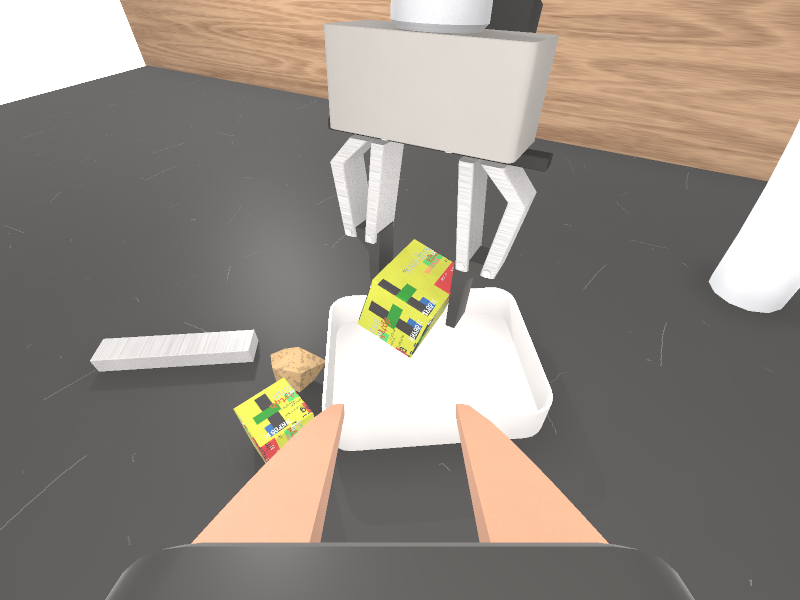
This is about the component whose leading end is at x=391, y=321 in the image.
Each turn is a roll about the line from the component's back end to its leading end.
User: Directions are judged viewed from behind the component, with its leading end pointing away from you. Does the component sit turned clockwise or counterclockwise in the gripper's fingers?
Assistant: Counterclockwise
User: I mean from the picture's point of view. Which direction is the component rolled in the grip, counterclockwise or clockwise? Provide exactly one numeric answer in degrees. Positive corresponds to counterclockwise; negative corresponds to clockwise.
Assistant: -17
